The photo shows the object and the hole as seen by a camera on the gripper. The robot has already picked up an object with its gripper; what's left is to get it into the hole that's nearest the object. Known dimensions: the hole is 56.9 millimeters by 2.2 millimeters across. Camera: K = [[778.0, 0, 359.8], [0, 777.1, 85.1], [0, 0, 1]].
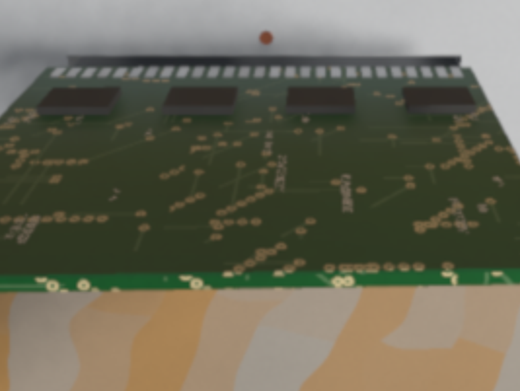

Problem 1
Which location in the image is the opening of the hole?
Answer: (267, 62)
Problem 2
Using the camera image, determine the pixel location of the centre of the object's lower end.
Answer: (262, 72)
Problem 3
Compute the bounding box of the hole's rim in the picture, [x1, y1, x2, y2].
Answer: [69, 55, 459, 70]
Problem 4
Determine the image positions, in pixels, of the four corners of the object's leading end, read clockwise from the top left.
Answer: (53, 66), (464, 66), (463, 77), (55, 78)
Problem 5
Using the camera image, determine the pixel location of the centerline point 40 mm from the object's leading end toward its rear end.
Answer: (229, 232)
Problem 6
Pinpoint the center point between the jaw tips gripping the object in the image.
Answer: (239, 196)
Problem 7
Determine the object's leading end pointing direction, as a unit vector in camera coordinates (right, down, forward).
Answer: [-0.05, -0.36, 0.93]
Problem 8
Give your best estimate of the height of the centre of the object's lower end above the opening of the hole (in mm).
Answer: 8.9 mm
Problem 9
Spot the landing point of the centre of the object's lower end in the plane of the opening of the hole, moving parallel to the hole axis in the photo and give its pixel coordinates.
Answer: (266, 51)
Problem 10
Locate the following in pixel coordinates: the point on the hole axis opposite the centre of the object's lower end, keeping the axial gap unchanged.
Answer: (262, 84)
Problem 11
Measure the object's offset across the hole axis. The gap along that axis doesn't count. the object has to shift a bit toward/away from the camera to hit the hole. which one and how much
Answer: away, 1.7 mm
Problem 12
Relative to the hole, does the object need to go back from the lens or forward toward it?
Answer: Back from the lens, 1.7 mm.
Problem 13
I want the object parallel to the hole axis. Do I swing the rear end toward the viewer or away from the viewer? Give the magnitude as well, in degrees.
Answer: 0°
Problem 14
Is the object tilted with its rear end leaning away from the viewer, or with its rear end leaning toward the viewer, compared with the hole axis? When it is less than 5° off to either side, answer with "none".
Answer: none
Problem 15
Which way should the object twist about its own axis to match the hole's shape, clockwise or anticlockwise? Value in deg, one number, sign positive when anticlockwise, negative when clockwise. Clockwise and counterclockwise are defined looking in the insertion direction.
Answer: 0
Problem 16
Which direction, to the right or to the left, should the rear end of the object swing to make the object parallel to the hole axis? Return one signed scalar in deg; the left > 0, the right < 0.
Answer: 0
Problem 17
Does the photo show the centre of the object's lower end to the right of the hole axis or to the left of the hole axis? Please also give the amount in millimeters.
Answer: Left, 0.4 mm
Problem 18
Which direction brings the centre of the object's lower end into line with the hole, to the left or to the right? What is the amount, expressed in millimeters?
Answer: Right, 0.4 mm
